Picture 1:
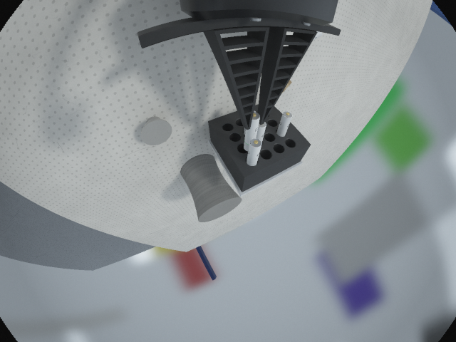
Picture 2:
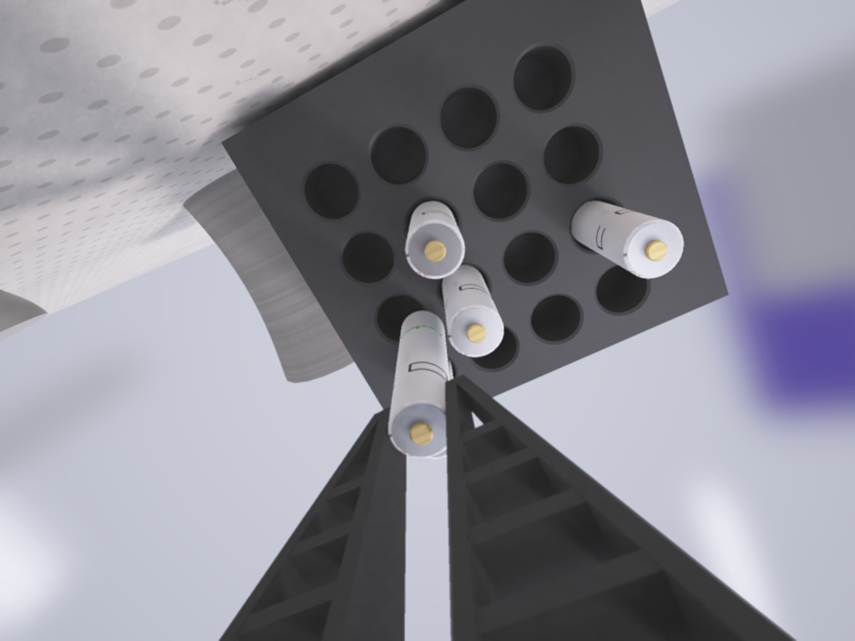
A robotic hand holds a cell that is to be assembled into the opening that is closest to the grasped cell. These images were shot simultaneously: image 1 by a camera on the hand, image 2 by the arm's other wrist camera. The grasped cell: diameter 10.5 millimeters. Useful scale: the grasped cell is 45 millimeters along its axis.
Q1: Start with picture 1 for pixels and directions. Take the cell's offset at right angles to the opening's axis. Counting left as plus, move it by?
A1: 6 mm

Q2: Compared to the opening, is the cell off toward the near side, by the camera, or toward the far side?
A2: Toward the near side, 1 mm.

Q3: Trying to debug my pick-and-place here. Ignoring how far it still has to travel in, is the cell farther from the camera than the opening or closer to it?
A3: Closer

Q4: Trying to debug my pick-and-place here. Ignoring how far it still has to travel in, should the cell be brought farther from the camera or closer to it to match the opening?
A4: Farther
